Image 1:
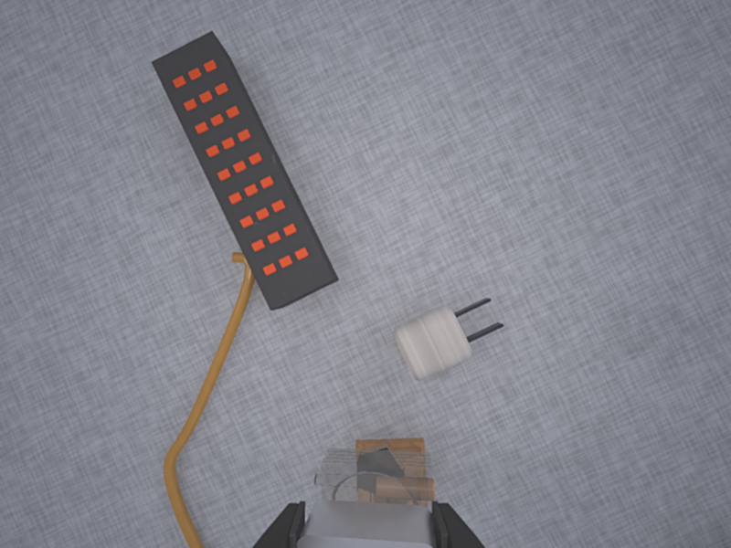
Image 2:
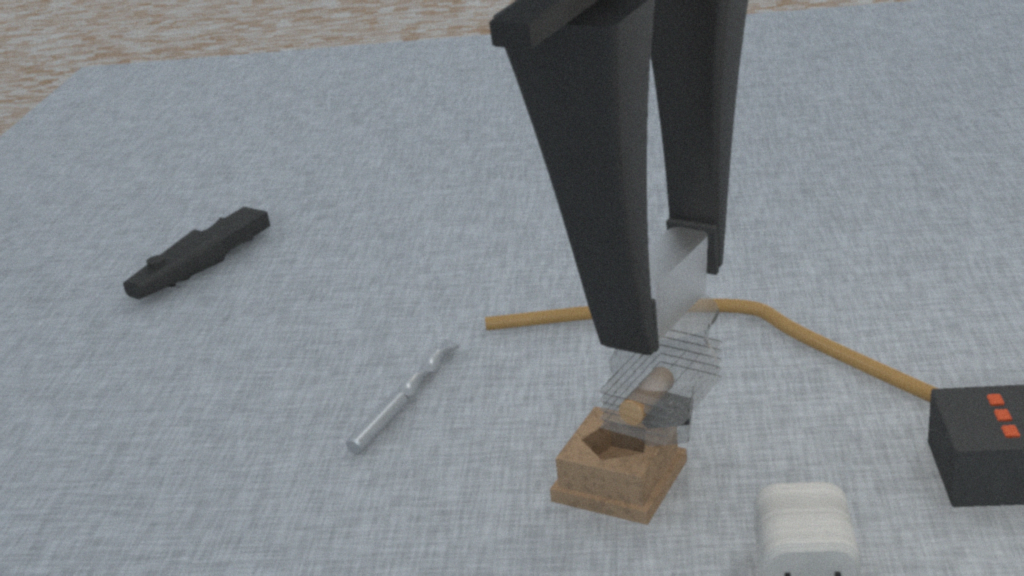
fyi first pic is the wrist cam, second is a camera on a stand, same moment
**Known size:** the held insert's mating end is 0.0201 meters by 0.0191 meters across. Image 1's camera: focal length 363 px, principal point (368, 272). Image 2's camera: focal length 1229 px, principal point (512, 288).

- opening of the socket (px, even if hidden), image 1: (392, 490)
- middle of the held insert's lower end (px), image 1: (380, 464)
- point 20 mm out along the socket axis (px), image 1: (393, 519)
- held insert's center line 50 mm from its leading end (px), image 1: (368, 541)
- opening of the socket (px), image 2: (616, 439)
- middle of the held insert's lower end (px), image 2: (662, 430)
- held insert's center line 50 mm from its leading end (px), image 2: (663, 281)
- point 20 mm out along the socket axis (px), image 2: (612, 384)
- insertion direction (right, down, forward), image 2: [0.11, 0.87, 0.48]
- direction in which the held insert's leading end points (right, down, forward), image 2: [0.05, 0.90, 0.44]
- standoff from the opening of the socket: 3.3 mm
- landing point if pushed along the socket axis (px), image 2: (662, 439)
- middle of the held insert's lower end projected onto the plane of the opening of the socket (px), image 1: (380, 460)
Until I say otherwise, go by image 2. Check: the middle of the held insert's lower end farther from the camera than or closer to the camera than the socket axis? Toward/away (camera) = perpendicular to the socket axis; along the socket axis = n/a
closer
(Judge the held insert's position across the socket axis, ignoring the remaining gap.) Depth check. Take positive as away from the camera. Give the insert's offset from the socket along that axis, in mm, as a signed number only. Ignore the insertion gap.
-1.2
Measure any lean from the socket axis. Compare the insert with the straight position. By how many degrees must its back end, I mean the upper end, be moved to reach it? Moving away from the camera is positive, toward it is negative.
-3°
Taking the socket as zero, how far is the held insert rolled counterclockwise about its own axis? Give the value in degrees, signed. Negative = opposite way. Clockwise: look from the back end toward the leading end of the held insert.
-3
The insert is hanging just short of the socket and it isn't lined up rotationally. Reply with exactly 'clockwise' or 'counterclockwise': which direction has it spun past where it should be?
clockwise
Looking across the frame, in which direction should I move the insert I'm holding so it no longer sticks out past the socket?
To the left.
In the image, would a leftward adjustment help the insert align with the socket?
Yes
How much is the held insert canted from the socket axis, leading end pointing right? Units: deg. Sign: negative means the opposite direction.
-3
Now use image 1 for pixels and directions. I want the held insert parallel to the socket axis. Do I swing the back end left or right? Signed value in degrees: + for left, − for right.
-4
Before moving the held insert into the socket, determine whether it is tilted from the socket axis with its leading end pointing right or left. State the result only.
right
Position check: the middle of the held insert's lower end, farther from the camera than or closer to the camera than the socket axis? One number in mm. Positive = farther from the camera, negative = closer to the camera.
-13.1
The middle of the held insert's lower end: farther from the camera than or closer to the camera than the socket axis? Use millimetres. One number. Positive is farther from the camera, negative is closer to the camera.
-13.1
